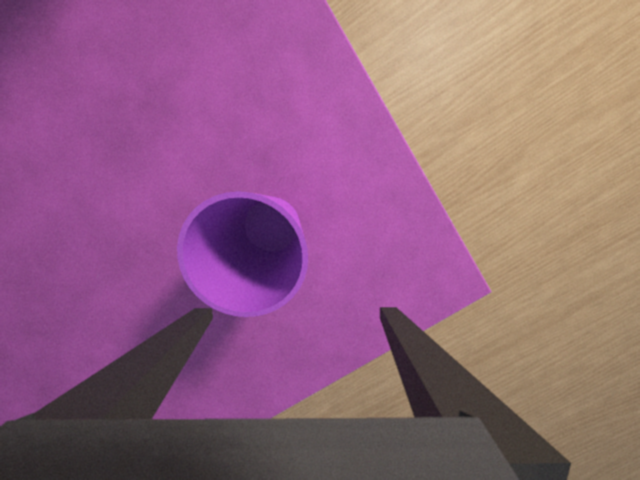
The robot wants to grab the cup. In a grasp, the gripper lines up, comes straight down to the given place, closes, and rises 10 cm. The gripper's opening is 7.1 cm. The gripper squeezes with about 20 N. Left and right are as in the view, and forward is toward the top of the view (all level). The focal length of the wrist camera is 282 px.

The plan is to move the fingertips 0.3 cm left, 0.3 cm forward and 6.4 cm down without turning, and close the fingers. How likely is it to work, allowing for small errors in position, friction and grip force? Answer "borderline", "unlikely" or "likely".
borderline
